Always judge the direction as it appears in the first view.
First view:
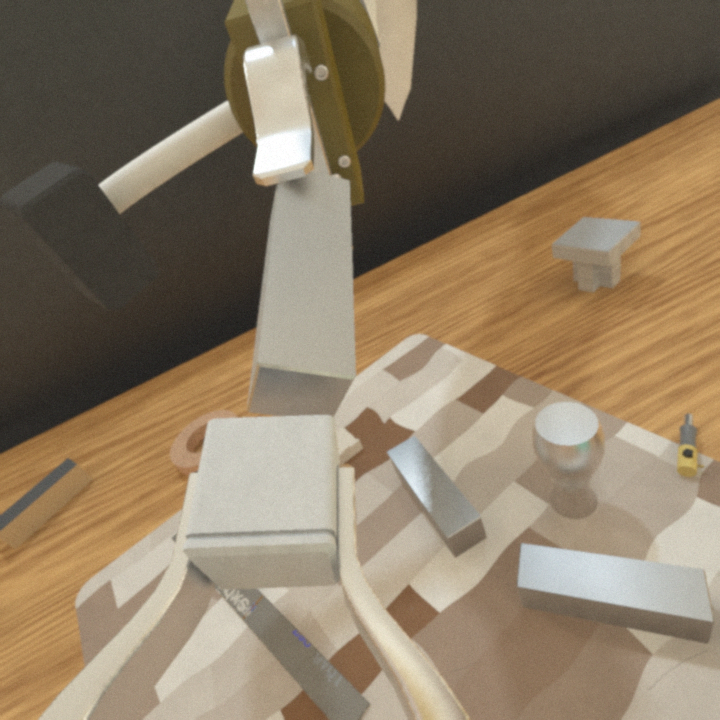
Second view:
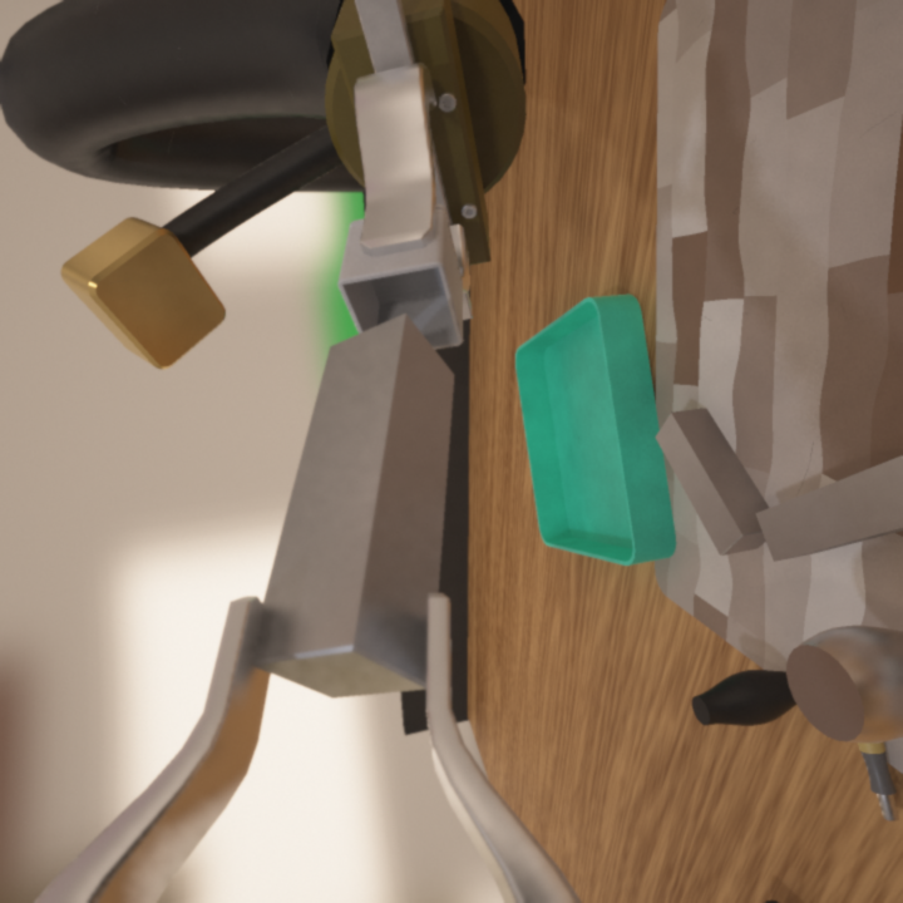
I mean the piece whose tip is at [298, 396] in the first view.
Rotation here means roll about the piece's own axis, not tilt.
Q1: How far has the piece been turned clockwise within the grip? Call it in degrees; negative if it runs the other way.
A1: 29.8
